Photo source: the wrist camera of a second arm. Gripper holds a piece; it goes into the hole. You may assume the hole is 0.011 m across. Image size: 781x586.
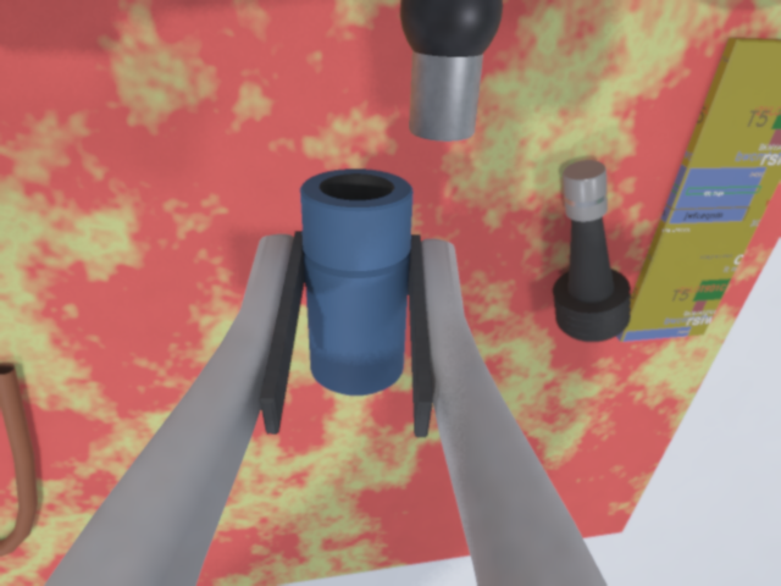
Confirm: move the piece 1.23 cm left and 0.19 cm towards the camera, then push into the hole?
Yes. It's already straight, so go ahead.
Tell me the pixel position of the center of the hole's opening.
(356, 186)
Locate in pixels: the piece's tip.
(441, 132)
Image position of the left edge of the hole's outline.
(320, 185)
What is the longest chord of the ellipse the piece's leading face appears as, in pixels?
63 px
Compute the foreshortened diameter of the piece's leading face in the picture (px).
17 px
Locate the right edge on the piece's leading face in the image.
(472, 133)
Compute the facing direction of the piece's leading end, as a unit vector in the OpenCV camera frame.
[-0.03, 0.85, 0.52]
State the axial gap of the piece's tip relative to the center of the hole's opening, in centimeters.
0.81 cm
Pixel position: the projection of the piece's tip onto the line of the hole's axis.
(356, 132)
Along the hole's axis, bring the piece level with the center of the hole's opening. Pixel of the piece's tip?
(437, 185)
